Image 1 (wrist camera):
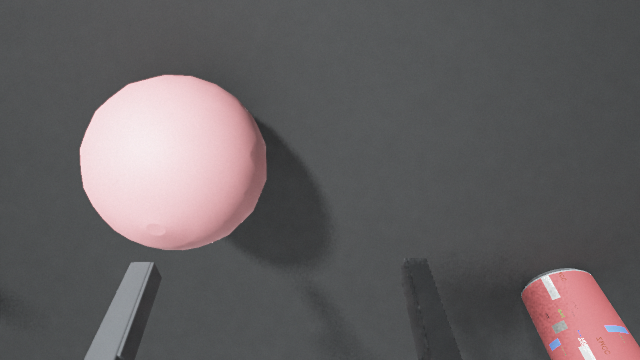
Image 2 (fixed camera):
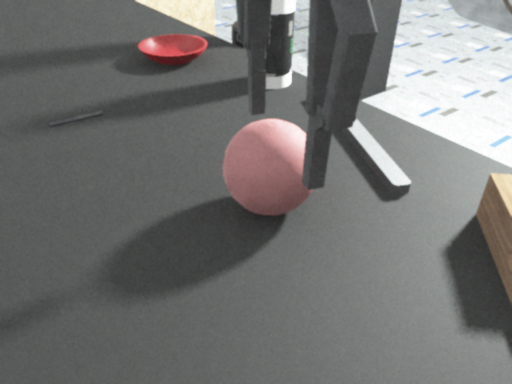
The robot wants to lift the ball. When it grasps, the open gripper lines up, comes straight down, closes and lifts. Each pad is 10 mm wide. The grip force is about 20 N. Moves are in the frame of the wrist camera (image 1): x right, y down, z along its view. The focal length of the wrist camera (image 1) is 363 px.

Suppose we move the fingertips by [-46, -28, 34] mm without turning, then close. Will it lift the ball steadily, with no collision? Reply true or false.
true
